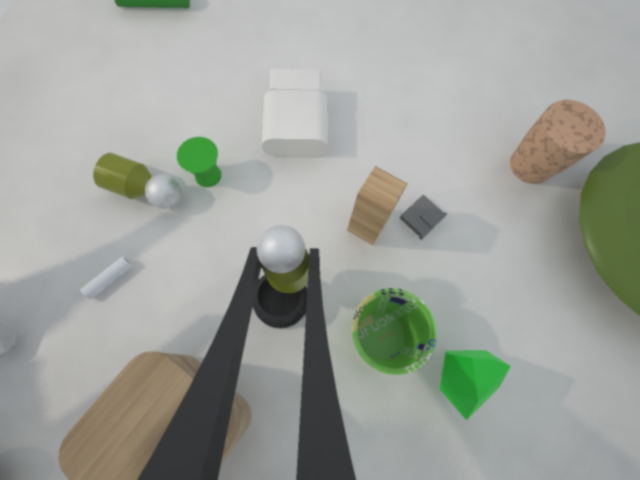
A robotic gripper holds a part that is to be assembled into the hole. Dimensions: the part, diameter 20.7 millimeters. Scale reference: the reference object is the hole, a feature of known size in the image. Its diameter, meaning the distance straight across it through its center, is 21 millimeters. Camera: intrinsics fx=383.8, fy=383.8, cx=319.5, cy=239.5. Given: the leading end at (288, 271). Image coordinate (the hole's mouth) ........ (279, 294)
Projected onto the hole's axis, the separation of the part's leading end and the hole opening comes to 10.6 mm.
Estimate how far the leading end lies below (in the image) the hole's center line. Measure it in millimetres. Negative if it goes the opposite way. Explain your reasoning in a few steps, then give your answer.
Leading end at (288, 271), hole at (279, 294)
Gap along the axis ≈ 10.6 mm
Pushed straight in, it lands at (289, 276)
Its miss has a component of 18.1 px up in the image
Scale that way ≈ 2.0 px/mm
Offset = 18.1 / 2.0 = 9.0 mm
=> -9.0
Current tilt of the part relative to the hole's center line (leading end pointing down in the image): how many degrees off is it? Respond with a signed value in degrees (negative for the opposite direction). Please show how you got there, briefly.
Leading end at (288, 271)
30 mm back along its center line: (282, 252)
If it were straight, that would be at (285, 253)
The difference has a component of 0.9 px up in the image
At about 2.41 px/mm, that's 0.9 / 2.41 = 0.4 mm
Its back end leans asin(0.4 / 30) = 1° that way, so its leading end points down in the image
=> 1
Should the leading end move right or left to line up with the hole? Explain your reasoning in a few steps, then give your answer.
Leading end at (288, 271), hole at (279, 294)
Gap along the axis ≈ 10.6 mm
Pushed straight in, it lands at (289, 276)
Its miss has a component of 10.2 px right
Scale that way ≈ 2.03 px/mm
Offset = 10.2 / 2.03 = 5.0 mm
=> Left
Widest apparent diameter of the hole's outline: 43 px
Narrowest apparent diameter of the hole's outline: 42 px
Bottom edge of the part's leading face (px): (288, 292)
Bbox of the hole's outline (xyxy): [257, 274, 300, 316]
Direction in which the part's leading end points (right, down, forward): [0.01, 0.33, 0.94]
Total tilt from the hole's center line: 2 deg
